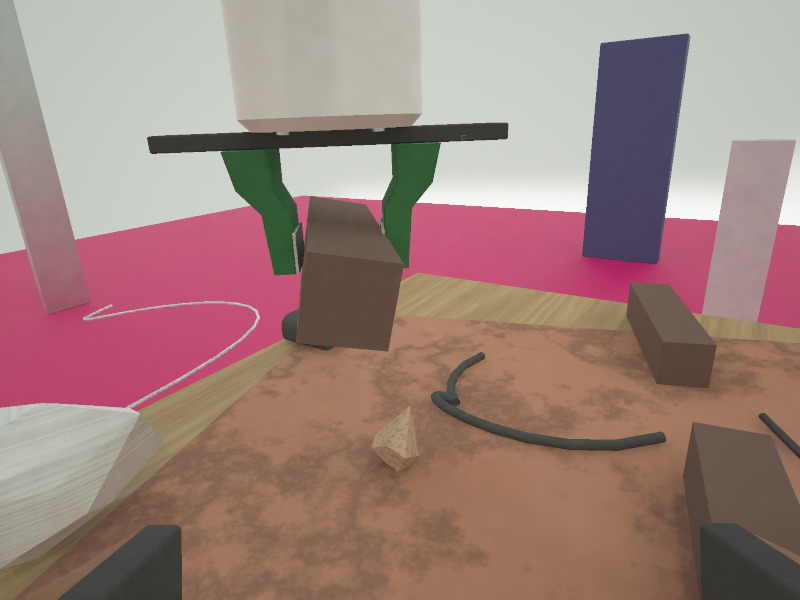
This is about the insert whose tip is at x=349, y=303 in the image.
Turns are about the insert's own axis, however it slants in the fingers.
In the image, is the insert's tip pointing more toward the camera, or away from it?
Toward
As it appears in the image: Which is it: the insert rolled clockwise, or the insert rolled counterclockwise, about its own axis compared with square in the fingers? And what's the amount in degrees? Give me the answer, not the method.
Clockwise, 12 degrees
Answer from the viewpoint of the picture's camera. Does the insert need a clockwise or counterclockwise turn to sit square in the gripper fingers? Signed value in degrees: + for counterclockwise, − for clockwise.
12
